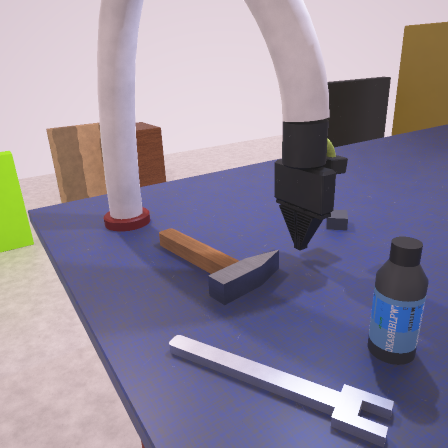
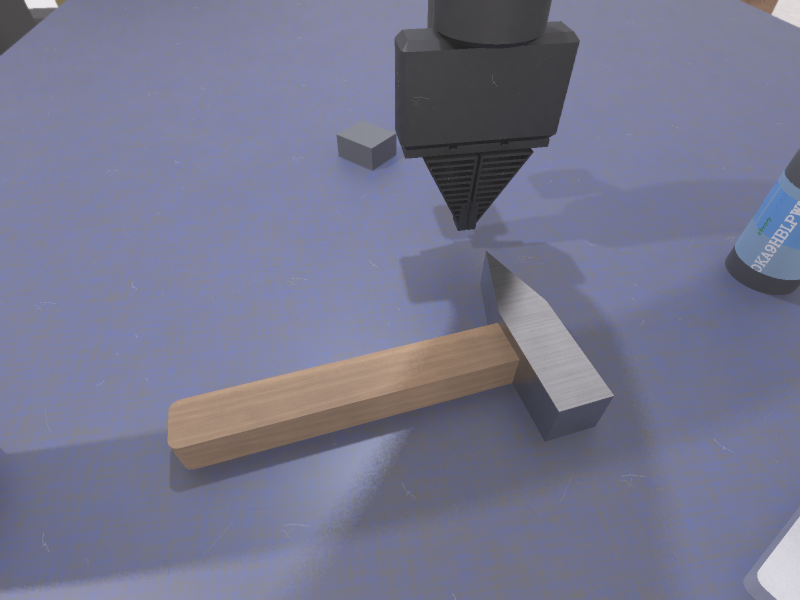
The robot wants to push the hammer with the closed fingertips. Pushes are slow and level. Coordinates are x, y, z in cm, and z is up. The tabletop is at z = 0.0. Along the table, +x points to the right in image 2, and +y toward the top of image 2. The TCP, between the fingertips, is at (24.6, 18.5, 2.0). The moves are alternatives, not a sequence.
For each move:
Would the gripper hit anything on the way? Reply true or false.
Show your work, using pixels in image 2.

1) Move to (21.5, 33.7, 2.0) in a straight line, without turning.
Path of the gripper's tip: (463, 223) to (418, 128)
Height above the table: 2.0 cm to 2.0 cm
Nothing is in the way.
Answer: false

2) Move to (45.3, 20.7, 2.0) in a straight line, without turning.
Path of the gripper's tip: (463, 223) to (721, 207)
Height above the table: 2.0 cm to 2.0 cm
Nothing is in the way.
Answer: false
